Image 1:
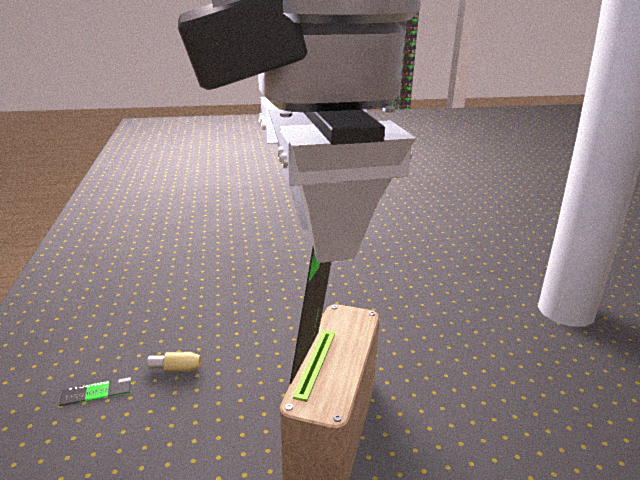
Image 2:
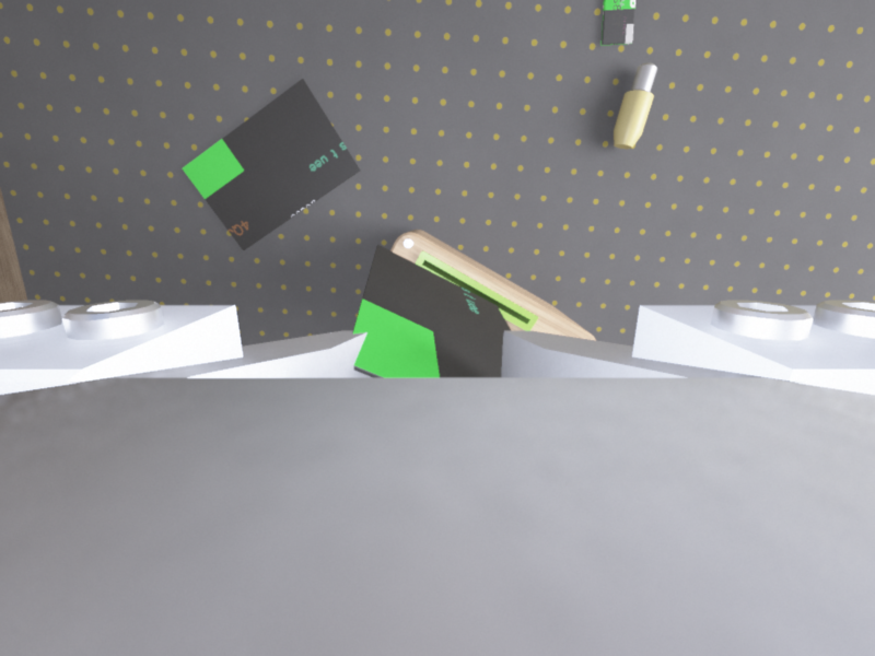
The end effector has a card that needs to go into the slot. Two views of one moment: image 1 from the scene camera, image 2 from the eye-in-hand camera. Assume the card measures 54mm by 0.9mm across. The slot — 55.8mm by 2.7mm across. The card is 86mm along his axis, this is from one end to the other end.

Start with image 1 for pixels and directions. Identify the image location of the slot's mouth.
[315, 361]

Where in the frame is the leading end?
[305, 356]

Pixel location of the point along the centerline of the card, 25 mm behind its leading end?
[312, 316]

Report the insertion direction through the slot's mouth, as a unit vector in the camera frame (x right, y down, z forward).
[-0.01, 0.89, 0.46]

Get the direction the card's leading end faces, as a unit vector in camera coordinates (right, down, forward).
[-0.16, 0.92, 0.35]

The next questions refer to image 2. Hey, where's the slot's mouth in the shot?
[477, 292]

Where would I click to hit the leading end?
[439, 277]

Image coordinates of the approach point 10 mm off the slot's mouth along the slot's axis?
[479, 297]

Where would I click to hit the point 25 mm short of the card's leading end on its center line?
[446, 300]

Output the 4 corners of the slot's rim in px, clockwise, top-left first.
[424, 259], [530, 319], [527, 324], [421, 264]

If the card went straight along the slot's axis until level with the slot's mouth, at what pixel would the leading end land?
[439, 270]

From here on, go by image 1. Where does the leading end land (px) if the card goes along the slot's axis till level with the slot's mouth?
[305, 383]

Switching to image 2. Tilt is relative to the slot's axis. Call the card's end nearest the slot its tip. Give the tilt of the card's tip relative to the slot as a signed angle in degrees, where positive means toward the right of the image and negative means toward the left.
-4°

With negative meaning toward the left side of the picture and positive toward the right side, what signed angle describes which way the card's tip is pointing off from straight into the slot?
-4°

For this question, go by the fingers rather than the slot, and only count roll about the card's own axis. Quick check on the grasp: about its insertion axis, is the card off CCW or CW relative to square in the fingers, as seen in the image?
CW

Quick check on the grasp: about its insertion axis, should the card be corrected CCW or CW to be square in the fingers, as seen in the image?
CCW

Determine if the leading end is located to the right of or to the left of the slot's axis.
left

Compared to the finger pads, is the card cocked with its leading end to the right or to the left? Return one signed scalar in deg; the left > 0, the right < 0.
4

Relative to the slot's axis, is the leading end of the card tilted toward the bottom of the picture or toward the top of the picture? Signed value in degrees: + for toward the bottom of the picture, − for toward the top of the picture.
-10

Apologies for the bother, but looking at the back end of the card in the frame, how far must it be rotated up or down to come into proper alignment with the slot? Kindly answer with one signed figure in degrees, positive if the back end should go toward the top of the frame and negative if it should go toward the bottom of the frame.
+10°

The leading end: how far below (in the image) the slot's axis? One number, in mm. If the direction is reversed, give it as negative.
-9.9

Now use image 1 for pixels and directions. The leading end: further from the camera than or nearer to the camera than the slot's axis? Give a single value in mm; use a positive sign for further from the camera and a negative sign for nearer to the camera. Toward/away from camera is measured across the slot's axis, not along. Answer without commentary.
-18.8

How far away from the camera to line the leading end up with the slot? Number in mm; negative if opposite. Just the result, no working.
18.8

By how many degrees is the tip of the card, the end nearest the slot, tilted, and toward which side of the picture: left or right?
9° to the left

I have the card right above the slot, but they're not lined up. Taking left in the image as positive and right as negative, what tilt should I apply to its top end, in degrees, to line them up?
9°
